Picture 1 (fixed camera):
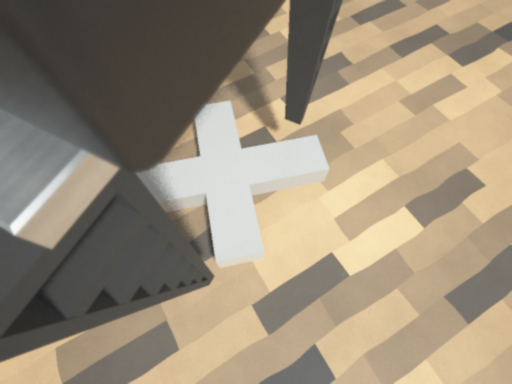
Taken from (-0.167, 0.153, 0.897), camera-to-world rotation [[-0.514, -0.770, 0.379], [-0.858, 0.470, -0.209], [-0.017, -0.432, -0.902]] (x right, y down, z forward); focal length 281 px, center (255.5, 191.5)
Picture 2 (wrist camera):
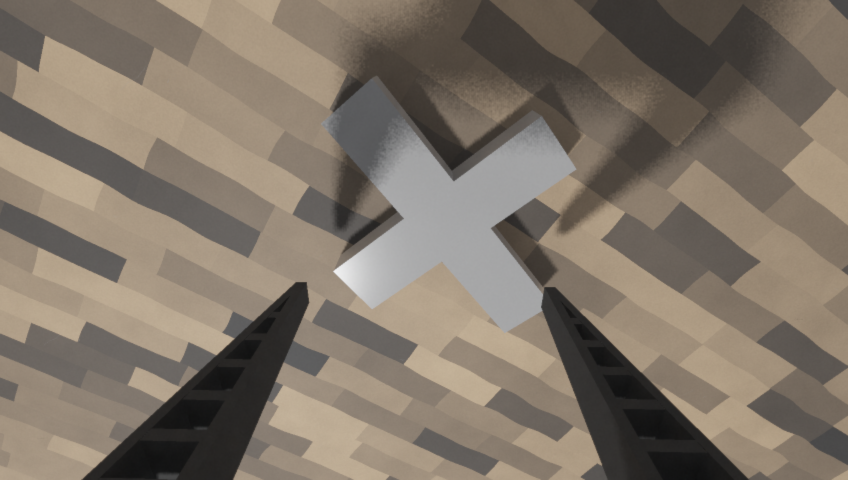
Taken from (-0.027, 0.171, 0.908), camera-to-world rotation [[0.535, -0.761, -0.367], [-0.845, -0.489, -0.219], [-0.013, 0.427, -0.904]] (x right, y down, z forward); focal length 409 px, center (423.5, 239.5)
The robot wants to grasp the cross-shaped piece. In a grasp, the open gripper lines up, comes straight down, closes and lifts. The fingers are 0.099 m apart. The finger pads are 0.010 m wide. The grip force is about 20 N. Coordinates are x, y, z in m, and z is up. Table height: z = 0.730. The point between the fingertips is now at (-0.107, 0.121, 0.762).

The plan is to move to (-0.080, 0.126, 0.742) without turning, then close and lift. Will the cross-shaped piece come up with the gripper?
Yes
